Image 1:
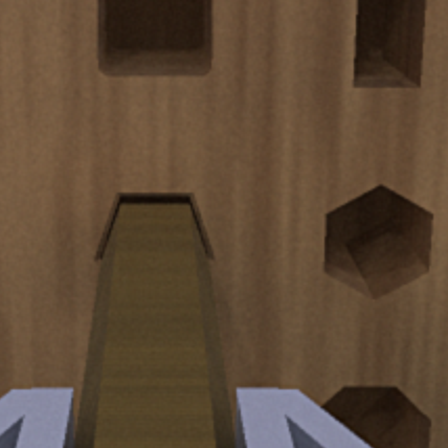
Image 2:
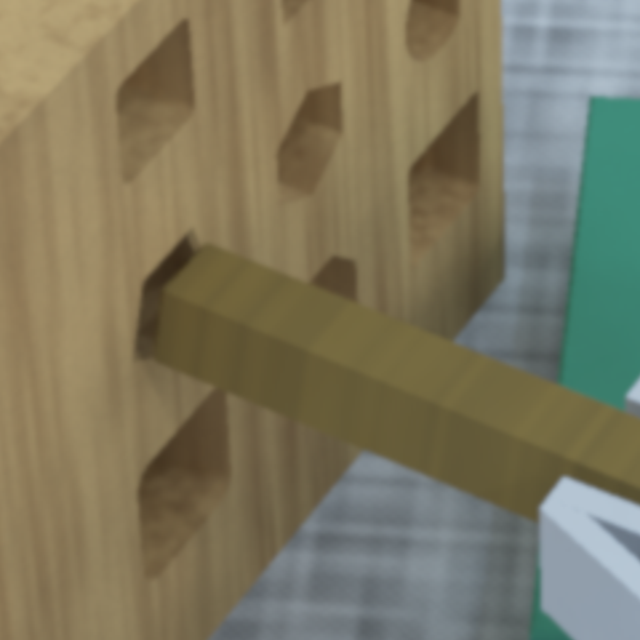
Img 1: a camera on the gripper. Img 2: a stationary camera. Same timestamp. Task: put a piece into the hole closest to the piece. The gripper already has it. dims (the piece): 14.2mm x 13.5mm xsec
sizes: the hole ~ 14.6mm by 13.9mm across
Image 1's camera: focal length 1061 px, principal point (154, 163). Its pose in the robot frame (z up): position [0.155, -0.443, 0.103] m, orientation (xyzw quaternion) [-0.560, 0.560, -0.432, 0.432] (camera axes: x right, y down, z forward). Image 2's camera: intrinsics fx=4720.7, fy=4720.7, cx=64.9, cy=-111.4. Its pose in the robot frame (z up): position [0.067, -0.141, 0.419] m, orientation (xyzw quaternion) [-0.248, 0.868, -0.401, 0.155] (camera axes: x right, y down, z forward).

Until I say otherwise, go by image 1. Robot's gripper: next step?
It's lined up and straight, so slide it straight in.
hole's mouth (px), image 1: (154, 243)
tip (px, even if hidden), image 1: (154, 246)
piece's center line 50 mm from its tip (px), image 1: (154, 443)
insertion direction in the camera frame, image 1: [0.00, -0.25, 0.97]
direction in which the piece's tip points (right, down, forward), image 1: [0.00, -0.25, 0.97]
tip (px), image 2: (181, 303)
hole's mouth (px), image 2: (171, 299)
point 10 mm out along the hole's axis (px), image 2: (248, 331)
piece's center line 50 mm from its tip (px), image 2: (583, 470)
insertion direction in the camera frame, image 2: [-0.83, -0.31, 0.47]
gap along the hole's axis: 1.3 mm
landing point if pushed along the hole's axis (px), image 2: (171, 299)
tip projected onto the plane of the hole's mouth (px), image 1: (154, 243)
